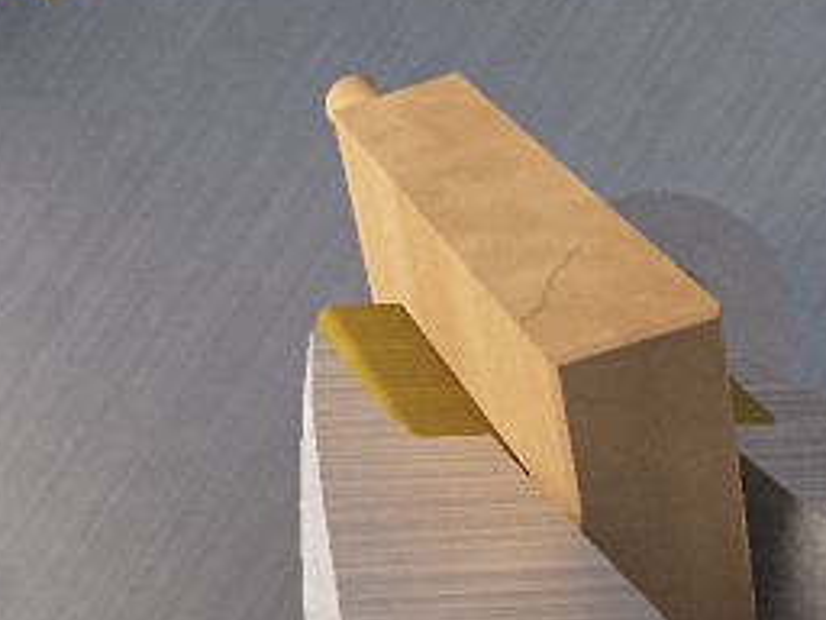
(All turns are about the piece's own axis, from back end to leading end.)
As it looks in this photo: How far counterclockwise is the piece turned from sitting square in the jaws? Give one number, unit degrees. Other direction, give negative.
17
